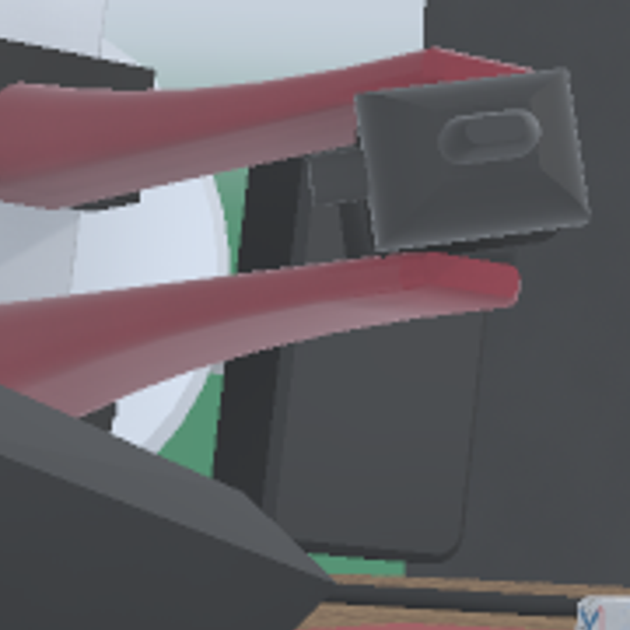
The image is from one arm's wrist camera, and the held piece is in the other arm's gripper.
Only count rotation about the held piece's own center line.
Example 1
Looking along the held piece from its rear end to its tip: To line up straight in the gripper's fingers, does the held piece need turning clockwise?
no

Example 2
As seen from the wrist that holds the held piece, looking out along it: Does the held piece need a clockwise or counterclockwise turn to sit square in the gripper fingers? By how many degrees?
counterclockwise, 14.5 degrees

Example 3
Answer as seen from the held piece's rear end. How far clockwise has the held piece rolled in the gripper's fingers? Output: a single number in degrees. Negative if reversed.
14.5
